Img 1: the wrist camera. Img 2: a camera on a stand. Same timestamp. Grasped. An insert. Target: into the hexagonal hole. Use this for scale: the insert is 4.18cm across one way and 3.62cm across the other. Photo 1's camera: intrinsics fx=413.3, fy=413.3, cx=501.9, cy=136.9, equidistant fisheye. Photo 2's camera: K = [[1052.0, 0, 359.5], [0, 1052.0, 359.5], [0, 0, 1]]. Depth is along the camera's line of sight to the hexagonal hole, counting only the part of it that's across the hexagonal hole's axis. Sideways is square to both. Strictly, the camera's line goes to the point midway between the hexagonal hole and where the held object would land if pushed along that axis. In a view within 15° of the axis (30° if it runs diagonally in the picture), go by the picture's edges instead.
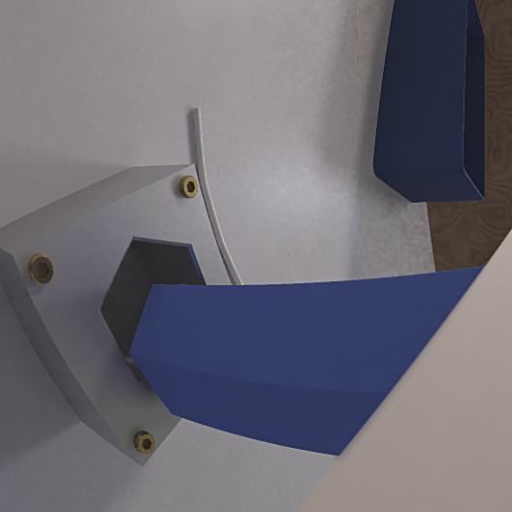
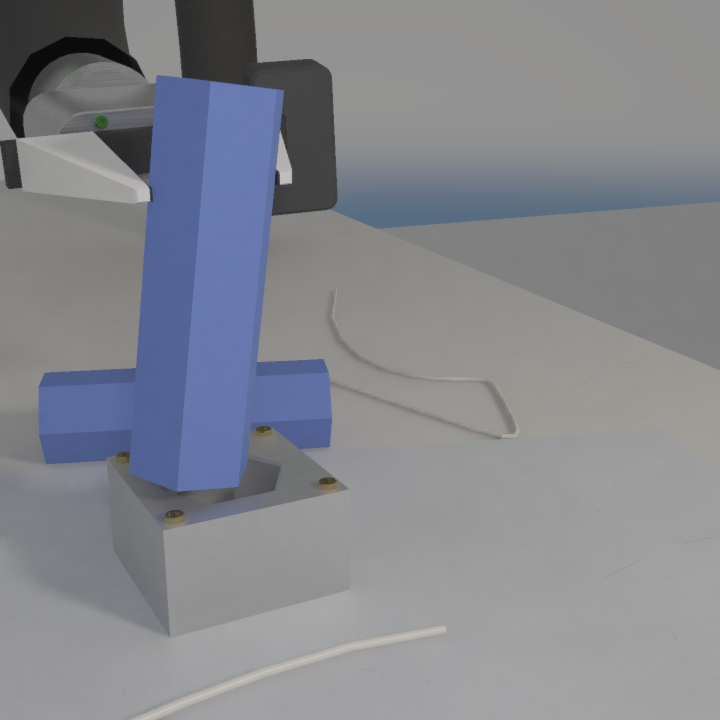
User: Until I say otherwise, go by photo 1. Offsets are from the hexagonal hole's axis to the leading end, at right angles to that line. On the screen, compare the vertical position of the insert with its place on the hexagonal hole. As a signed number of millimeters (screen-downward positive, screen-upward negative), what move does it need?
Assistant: -8.3 mm
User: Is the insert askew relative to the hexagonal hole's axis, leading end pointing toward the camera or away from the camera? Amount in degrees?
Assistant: away, 5 degrees
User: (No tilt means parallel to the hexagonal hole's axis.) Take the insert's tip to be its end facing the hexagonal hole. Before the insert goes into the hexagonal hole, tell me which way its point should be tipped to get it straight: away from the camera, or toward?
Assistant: Toward
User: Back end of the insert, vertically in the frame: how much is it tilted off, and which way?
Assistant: 6°, up
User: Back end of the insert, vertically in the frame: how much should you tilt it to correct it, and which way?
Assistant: 6°, down
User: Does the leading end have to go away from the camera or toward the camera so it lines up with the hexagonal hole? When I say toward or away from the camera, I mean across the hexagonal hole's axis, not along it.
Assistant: toward
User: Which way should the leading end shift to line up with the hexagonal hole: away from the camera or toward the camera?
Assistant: toward
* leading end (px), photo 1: (187, 347)
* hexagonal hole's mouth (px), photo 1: (163, 309)
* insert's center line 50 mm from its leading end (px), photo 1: (321, 361)
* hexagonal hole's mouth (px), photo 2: (222, 476)
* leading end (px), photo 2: (189, 469)
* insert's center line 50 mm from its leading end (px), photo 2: (201, 325)
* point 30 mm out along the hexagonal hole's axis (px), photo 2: (219, 393)
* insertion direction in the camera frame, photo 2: [0.00, 0.95, 0.30]
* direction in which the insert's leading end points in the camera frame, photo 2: [-0.12, 0.96, 0.24]
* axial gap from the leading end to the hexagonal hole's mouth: 4.7 mm
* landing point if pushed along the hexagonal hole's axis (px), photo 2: (190, 481)
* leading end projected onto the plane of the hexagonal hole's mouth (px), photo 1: (178, 343)
